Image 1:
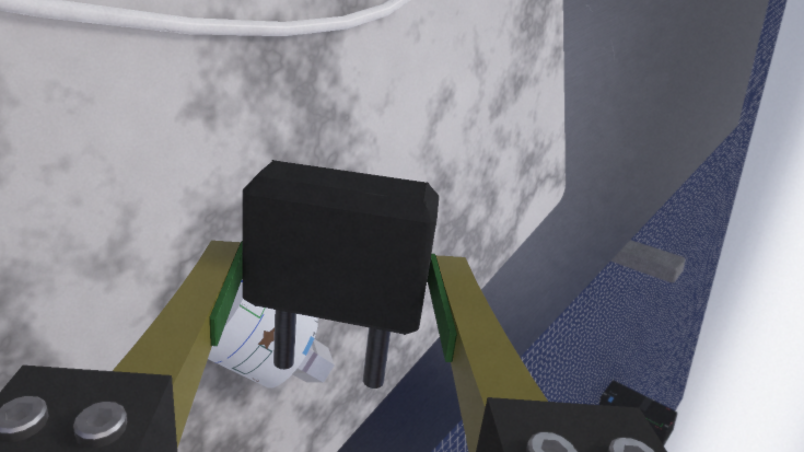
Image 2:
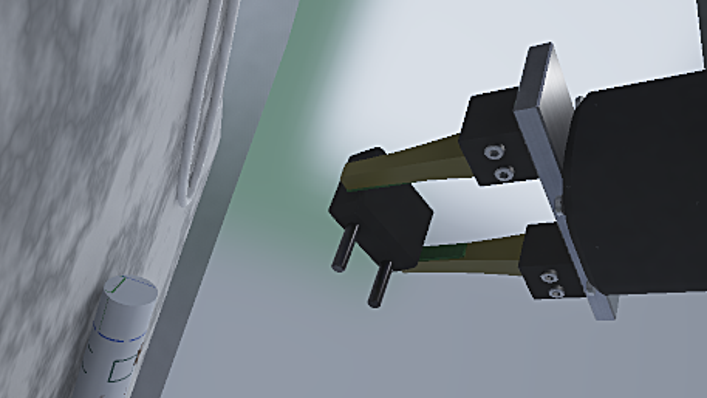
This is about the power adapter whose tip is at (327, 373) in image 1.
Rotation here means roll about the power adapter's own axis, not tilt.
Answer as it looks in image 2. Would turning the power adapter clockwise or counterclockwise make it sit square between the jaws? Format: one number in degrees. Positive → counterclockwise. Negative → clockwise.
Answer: -10.0

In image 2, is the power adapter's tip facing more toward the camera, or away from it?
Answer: Toward
